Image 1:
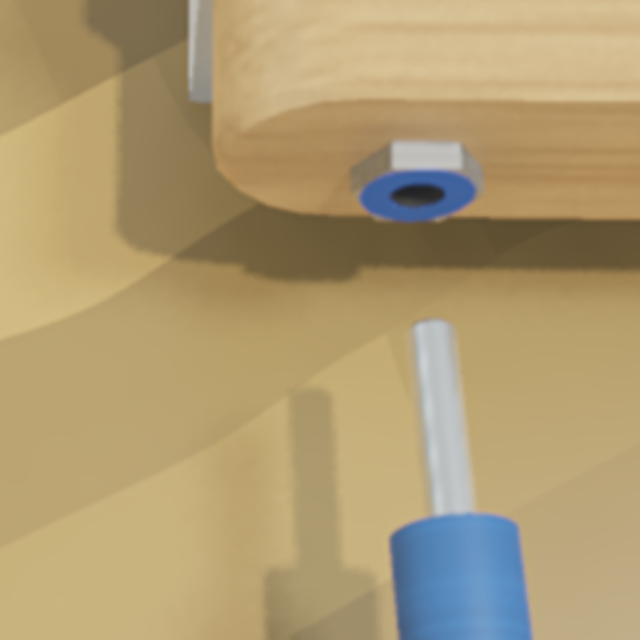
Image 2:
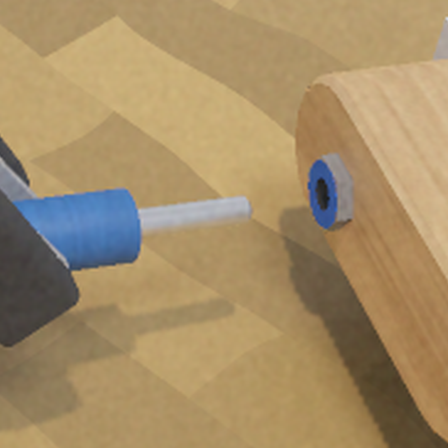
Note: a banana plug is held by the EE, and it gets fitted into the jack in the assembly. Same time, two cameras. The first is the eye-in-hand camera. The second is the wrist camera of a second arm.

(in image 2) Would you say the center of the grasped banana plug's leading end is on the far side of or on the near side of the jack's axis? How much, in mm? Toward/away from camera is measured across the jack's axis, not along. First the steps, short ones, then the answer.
Image 2: tip at (247, 209), jack at (322, 194)
Image 1: tip at (429, 326), jack at (417, 195)
Let g be the gap along the axis, d the offset away from image 2's camera, and s the offset downward in image 2
s ≈ 0.5 mm
In image 2 it looks 10.5 mm out along the axis: 0.91 g + 0.41 d = 10.5
In image 1 it looks 0.6 mm across the axis (right is positive): -0.82 d + 0.57 s = 0.6
Solving: g = 11.7 mm, d = -0.4 mm
So: 0.4 mm to the near side

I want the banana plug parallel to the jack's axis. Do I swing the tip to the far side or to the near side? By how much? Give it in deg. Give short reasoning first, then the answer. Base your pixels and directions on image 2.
If it were straight, the banana plug would be seen about 69° from end-on
It's seen about 64° from end-on
Its rear end leans 69 - 64 = 5° to the near side, so its tip points to the far side
So: 5° to the near side

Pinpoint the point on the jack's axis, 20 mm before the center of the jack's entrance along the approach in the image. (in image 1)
(426, 423)

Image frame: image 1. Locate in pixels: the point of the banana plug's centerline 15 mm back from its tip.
(449, 499)

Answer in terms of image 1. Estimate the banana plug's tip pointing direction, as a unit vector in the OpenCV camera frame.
[-0.01, -0.92, 0.39]

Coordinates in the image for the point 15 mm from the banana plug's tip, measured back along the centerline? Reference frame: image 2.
(147, 222)

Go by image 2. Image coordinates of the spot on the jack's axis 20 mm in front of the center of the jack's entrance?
(189, 214)

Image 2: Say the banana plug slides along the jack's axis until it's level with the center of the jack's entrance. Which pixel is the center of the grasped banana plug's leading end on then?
(323, 197)

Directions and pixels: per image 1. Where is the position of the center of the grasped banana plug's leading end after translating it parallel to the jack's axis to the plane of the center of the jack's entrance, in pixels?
(424, 196)
